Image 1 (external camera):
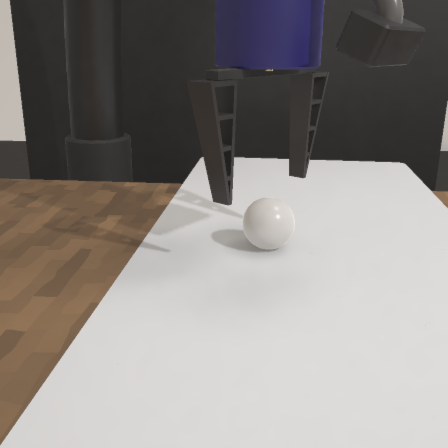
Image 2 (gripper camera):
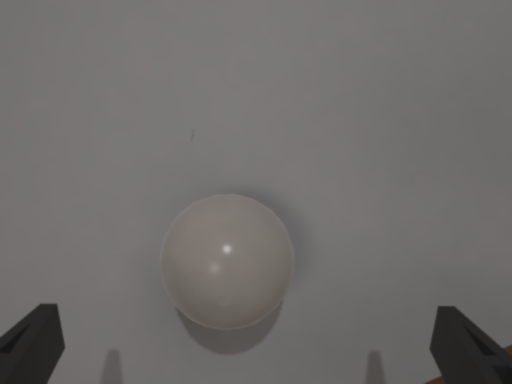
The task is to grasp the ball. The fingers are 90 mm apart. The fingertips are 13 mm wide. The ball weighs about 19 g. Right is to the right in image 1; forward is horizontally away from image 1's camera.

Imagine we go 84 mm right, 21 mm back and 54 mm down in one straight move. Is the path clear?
No
